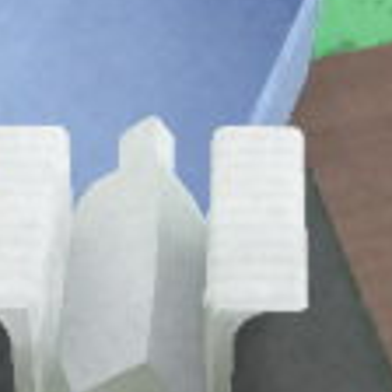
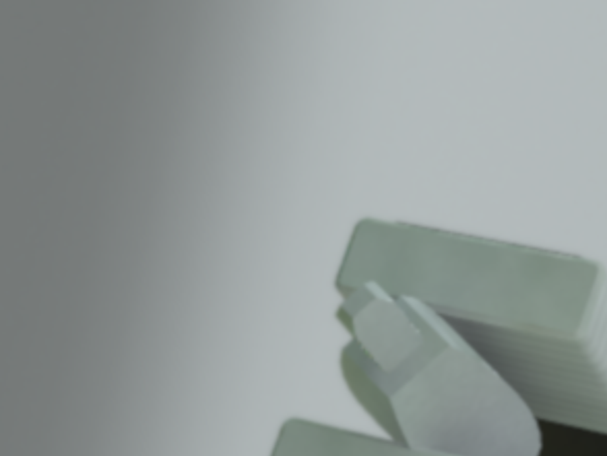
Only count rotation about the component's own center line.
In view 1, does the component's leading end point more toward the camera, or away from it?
away
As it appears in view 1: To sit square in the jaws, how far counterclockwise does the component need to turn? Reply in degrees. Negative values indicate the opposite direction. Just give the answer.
-31
